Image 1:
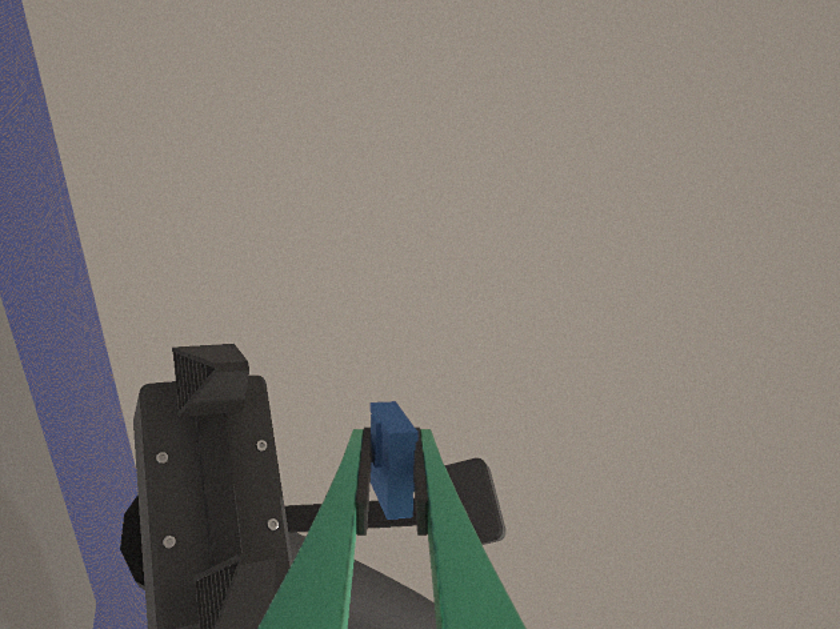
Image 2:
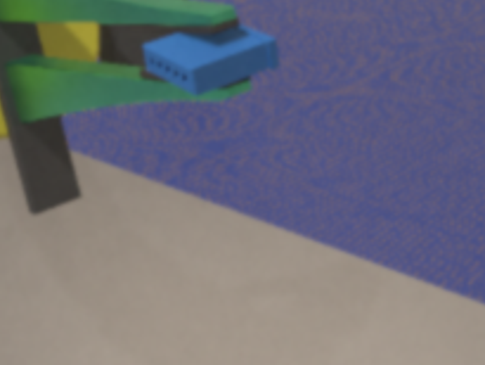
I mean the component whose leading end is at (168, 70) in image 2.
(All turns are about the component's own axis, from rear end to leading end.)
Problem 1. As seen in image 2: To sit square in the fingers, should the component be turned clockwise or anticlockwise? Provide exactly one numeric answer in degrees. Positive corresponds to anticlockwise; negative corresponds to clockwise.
13.0
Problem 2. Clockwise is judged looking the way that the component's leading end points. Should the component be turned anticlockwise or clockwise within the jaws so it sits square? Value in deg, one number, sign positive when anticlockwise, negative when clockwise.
-13.0
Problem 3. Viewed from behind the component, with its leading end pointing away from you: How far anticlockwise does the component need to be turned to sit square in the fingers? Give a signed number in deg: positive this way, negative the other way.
-13.0
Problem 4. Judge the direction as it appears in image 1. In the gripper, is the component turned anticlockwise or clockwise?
Anticlockwise
